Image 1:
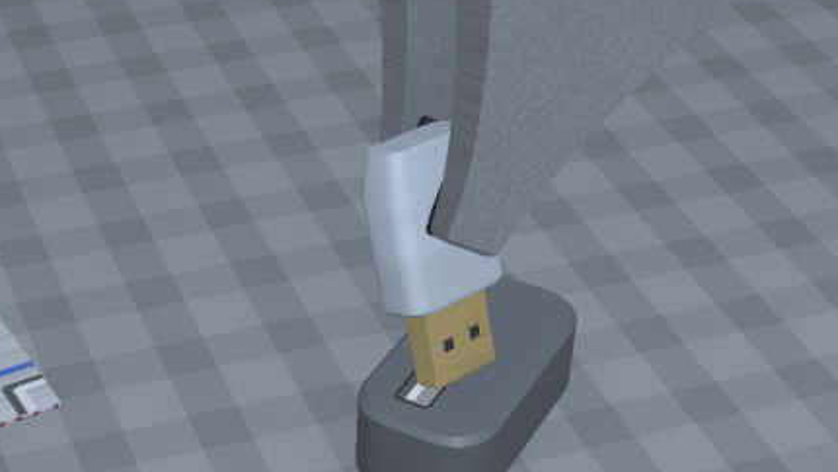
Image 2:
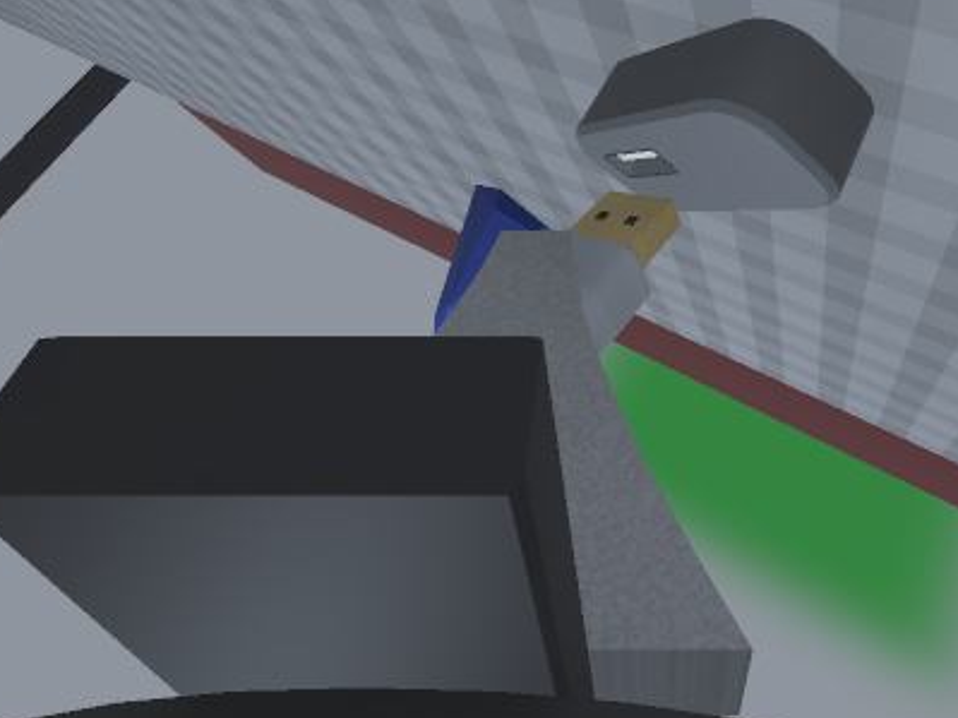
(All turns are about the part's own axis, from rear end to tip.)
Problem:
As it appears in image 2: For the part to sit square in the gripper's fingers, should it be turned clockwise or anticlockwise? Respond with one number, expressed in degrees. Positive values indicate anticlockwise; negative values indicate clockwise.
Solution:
-21
